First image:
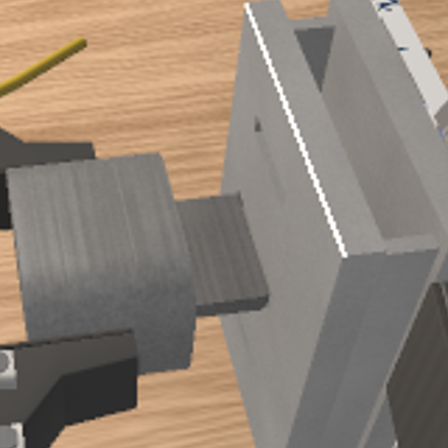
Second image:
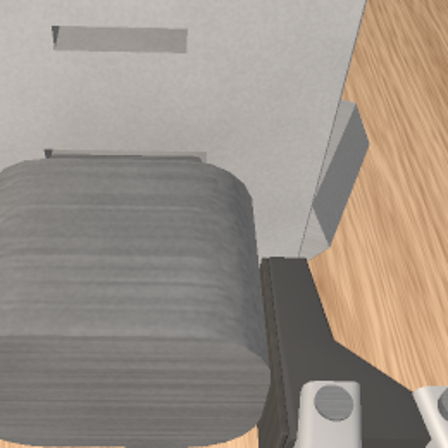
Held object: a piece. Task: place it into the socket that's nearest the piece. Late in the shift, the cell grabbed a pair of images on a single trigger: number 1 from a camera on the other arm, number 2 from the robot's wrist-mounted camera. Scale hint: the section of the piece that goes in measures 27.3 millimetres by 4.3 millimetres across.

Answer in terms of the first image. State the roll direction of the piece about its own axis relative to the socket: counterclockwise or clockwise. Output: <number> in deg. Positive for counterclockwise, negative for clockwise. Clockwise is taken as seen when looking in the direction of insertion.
0

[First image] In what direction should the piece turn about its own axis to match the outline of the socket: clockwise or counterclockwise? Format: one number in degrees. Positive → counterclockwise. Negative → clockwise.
0

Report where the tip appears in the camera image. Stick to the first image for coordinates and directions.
(252, 249)

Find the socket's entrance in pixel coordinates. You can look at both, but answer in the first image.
(253, 249)

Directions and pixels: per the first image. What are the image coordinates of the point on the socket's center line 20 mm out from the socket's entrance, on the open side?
(156, 261)

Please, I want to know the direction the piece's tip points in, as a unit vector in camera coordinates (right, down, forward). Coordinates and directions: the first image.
[0.99, -0.12, 0.10]

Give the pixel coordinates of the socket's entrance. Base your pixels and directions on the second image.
(126, 163)

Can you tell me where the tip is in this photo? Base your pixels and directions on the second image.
(126, 163)

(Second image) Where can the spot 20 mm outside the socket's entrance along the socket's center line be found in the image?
(120, 246)

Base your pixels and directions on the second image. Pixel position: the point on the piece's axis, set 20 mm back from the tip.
(120, 247)

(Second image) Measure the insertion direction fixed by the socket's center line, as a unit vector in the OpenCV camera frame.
[-0.01, -0.78, 0.62]

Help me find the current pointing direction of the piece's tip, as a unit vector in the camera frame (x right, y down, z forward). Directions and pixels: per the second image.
[-0.01, -0.78, 0.62]

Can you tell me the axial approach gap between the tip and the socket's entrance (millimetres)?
0.1

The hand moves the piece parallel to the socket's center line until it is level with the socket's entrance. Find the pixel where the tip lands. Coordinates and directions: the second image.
(126, 163)

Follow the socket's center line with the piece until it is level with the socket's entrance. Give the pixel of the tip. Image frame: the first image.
(253, 249)
